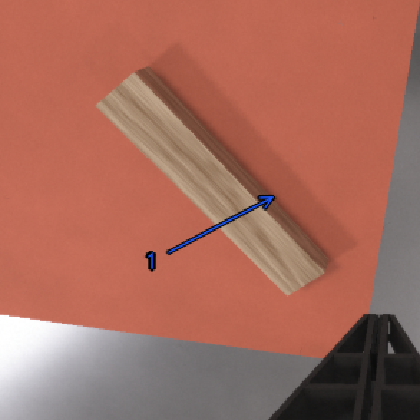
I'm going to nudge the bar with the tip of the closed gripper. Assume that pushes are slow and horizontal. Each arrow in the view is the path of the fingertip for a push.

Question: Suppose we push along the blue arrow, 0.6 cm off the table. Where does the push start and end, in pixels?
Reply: From [168, 252] to [272, 197]

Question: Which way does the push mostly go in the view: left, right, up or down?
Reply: right

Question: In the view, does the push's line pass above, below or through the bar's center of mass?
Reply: Below it

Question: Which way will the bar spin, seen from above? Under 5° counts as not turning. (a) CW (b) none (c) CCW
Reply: c
